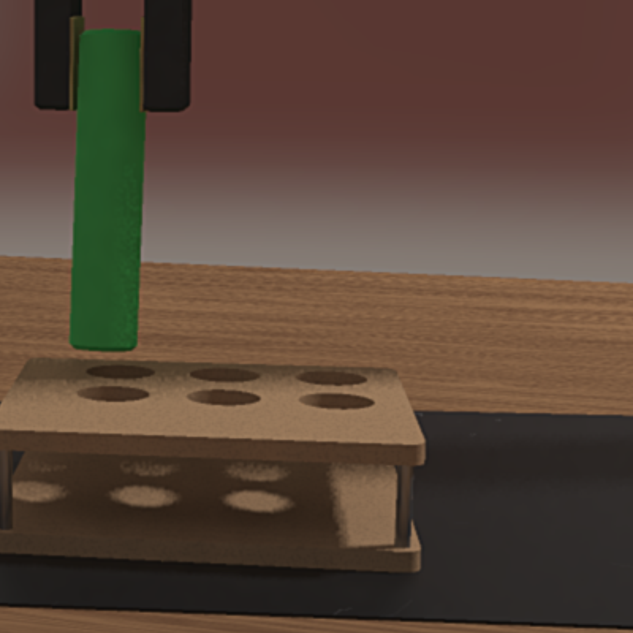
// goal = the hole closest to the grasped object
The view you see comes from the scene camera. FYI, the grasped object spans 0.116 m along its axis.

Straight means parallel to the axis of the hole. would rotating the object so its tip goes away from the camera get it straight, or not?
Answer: yes

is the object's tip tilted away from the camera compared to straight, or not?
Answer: no

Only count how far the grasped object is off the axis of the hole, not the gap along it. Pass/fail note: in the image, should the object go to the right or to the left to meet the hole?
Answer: To the right

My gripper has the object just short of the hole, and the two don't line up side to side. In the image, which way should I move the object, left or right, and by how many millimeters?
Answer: Right, 6.5 mm
